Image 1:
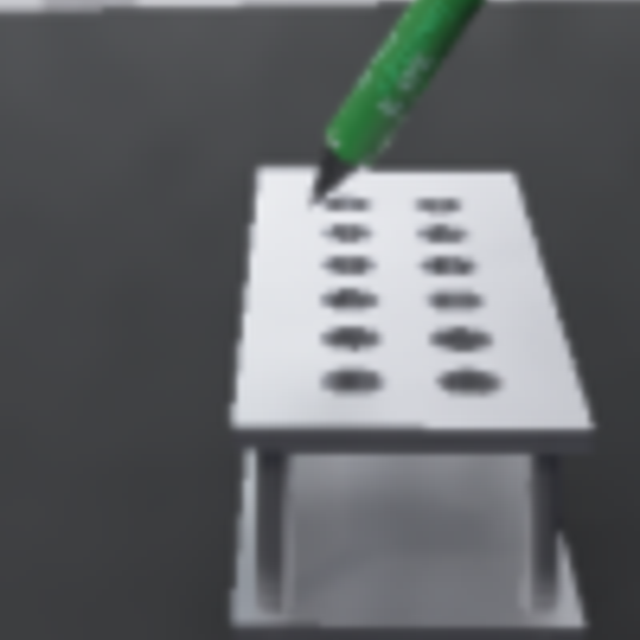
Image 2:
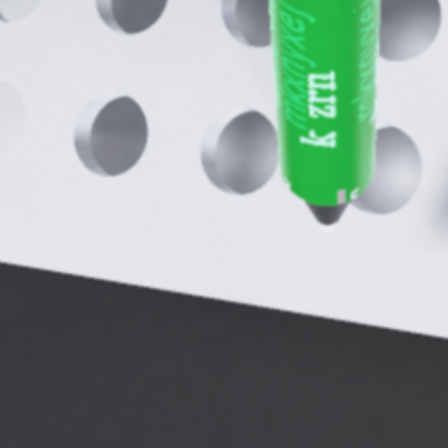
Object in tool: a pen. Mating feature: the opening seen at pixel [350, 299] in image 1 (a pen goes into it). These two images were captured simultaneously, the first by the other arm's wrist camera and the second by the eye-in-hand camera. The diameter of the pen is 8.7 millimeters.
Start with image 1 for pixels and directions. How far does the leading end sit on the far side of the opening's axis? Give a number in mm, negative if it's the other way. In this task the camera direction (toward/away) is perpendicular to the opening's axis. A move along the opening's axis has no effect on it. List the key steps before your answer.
Image 1: leading end at (308,207), opening at (350,299)
Image 2: leading end at (327,229), opening at (378,169)
Let g be the gap along the axis, d the offset away from image 1's camera, and s the offset to the right in image 1
s ≈ -6.6 mm
In image 1 it looks 14.0 mm out along the axis: 0.94 g + 0.34 d = 14.0
In image 2 it looks 3.9 mm out along the axis: 0.35 g + 0.94 d + 0.03 s = 3.9
Solving: g = 15.4 mm, d = -1.4 mm
Answer: -1.4
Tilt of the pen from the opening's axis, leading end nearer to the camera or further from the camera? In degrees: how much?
17° further
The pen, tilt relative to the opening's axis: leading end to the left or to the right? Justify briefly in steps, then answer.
Leading end at (308,207)
30 mm back along its center line: (407,61)
If it were straight, that would be at (310,17)
The difference has a component of 96.9 px to the right
At about 6.68 px/mm, that's 96.9 / 6.68 = 14.5 mm
Its rear end leans asin(14.5 / 30) = 29° that way, so its leading end points to the left
Answer: left
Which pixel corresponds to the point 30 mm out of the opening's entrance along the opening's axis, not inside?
(352,114)
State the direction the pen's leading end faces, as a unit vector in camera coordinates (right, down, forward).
[-0.50, 0.76, 0.41]
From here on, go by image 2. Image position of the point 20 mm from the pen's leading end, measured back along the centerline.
(326,121)
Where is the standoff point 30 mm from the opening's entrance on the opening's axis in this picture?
(264,149)
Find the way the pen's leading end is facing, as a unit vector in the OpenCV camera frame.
[0.02, 0.60, 0.80]
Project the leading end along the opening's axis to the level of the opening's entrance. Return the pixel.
(382,232)
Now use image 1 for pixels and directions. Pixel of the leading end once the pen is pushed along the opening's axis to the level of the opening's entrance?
(307,302)
